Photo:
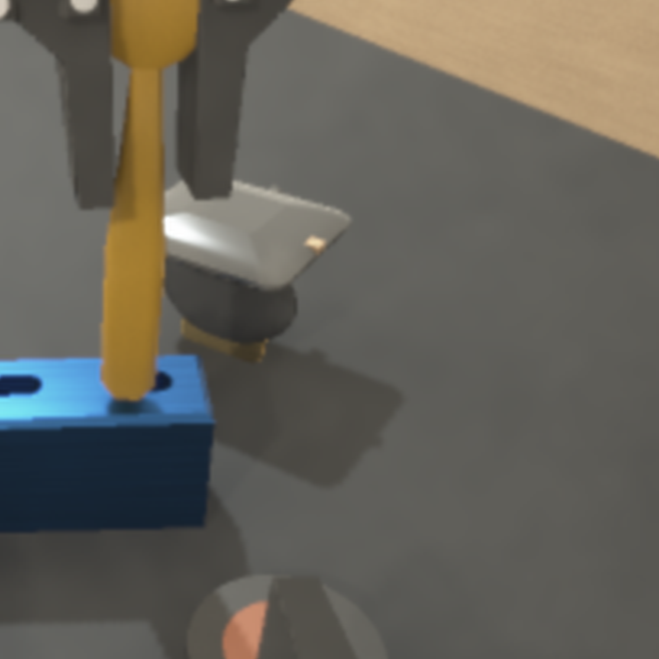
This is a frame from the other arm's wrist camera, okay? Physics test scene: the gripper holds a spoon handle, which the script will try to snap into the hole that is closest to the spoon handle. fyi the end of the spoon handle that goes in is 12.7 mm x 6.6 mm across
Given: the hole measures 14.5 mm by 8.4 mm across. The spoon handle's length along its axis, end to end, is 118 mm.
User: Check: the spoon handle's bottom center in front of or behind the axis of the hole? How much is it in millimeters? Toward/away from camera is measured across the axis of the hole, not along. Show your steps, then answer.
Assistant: Bottom at (126, 394), hole at (142, 381)
Gap along the axis ≈ 1.0 mm
Pushed straight in, it lands at (126, 397)
Its miss has a component of 16.7 px toward the viewer
Scale that way ≈ 2.62 px/mm
Offset = 16.7 / 2.62 = 6.4 mm
Answer: in front, 6.4 mm
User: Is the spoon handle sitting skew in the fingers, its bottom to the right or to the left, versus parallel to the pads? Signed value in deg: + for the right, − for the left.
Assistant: -2
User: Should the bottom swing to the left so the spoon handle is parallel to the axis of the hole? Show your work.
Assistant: Bottom at (126, 394)
50 mm back along its center line: (138, 200)
If it were straight, that would be at (130, 201)
The difference has a component of 8.3 px to the right
At about 4.98 px/mm, that's 8.3 / 4.98 = 1.7 mm
Its upper end leans asin(1.7 / 50) = 2° that way, so its bottom points to the left
Answer: no
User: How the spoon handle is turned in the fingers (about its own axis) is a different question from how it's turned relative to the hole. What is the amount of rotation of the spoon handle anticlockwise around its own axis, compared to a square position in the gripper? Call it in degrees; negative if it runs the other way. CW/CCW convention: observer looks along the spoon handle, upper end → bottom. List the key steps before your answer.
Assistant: Across its bottom, its midline runs from (110, 393) to (143, 395)
Square in the fingers, that would run from (110, 395) to (142, 393)
So it's rolled about 12° clockwise
Answer: -12
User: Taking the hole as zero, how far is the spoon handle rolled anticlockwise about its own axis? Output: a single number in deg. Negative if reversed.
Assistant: -8
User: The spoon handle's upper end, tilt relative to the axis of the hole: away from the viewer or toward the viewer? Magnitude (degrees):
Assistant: 0°
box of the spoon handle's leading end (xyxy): [110, 388, 143, 400]
